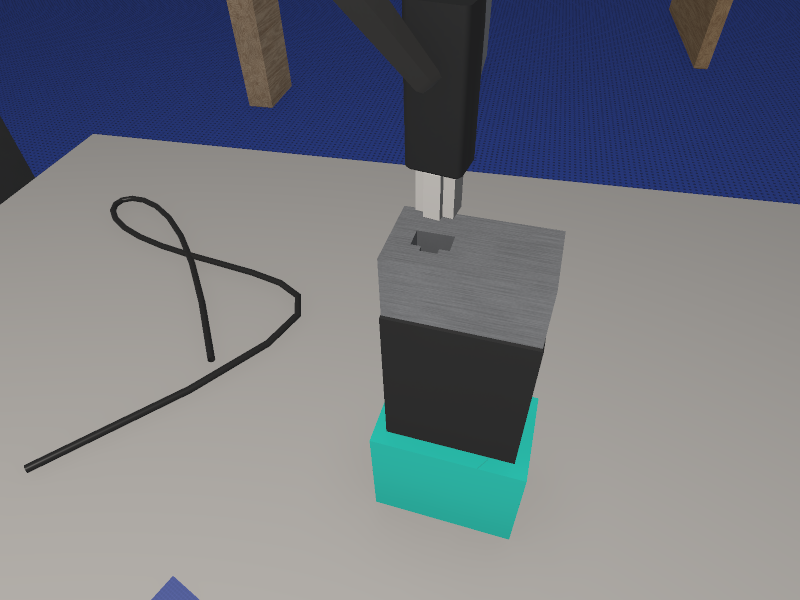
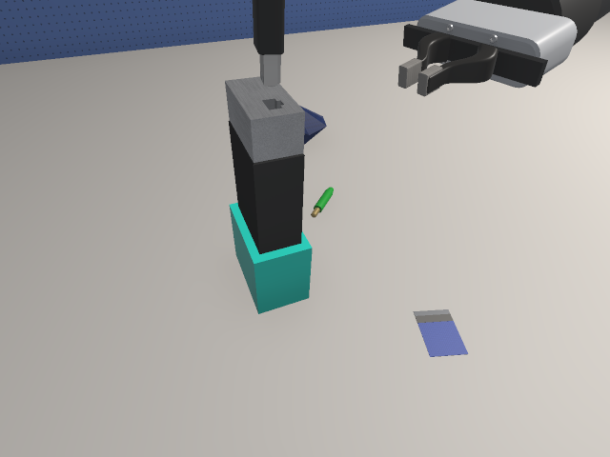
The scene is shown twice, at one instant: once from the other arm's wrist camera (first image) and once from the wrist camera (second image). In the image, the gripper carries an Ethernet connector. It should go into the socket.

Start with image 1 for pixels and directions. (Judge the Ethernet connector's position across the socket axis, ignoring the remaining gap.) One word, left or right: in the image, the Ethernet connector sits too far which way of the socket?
right
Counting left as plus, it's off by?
-1.3 mm
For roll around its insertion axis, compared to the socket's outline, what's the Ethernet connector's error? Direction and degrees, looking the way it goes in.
Clockwise 8°
